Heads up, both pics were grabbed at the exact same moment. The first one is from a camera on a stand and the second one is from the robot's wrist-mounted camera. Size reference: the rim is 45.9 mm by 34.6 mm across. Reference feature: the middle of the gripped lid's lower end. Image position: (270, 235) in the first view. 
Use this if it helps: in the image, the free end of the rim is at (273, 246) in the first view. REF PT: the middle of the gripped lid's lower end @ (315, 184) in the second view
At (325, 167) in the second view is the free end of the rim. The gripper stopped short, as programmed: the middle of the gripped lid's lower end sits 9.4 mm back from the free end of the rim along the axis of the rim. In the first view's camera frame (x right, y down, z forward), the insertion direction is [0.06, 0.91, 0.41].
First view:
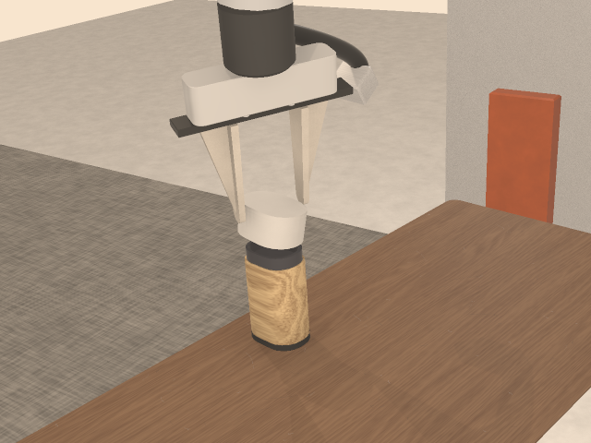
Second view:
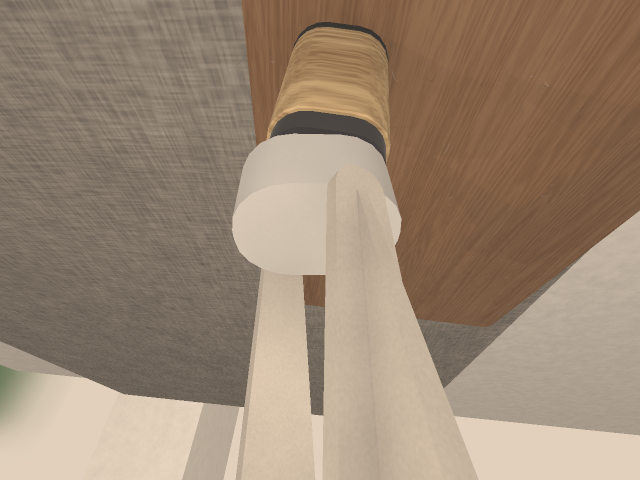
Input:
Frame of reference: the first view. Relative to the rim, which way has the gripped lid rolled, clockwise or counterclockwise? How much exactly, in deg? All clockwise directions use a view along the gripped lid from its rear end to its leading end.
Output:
Counterclockwise, 3 degrees
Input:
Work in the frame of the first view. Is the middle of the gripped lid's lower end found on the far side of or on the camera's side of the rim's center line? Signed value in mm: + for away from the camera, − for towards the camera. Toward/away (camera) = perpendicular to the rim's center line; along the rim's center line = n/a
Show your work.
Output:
The first view: leading end at (270, 235), rim at (273, 246)
The second view: leading end at (315, 184), rim at (325, 167)
Let g be the gap along the axis, d the offset away from the first view's camera, and s the offset to the right in the first view
s ≈ -2.0 mm
In the first view it looks 9.3 mm out along the axis: 0.9 g + 0.43 d = 9.3
In the second view it looks 6.4 mm out along the axis: 0.67 g - 0.5 d - 0.55 s = 6.4
Solving: g = 9.4 mm, d = 2.0 mm
So: 2.0
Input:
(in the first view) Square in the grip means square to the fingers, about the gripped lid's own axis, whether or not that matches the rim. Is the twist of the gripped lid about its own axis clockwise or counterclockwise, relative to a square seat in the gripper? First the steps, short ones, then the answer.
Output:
Across its leading end, its midline runs from (245, 223) to (295, 247)
Square in the fingers, that would run from (257, 221) to (283, 249)
So it's rolled about 25° counterclockwise
So: Counterclockwise
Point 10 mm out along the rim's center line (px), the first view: (272, 235)
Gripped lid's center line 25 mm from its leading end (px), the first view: (273, 205)
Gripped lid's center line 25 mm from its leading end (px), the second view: (317, 233)
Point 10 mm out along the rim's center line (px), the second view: (322, 186)
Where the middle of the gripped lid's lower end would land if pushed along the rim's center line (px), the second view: (318, 167)
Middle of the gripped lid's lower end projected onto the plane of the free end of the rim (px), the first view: (271, 245)
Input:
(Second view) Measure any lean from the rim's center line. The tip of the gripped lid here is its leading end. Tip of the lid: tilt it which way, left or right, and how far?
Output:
7° to the right
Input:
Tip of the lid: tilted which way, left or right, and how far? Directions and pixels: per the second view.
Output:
7° to the left
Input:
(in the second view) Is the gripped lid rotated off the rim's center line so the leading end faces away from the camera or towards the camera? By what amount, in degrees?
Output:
Away, 8 degrees
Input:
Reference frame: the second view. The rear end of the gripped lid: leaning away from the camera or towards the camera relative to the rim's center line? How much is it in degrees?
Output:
Towards, 8 degrees
